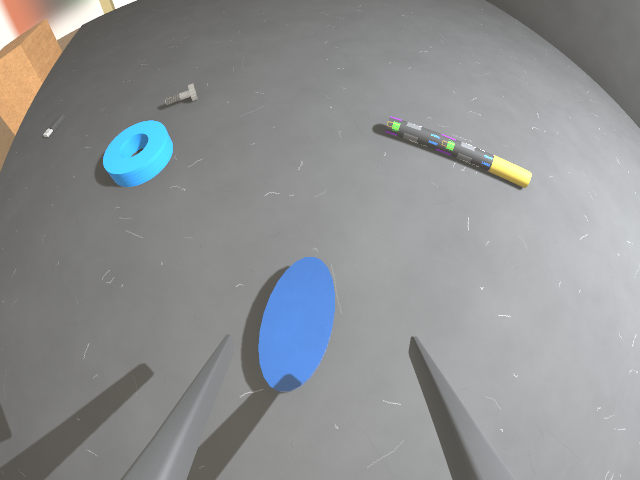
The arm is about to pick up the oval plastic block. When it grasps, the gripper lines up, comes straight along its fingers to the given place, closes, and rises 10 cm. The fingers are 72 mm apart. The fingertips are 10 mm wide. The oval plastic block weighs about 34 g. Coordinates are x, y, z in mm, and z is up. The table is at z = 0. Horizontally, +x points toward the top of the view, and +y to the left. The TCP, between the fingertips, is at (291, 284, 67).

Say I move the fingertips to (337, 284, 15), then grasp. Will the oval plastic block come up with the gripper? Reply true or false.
false
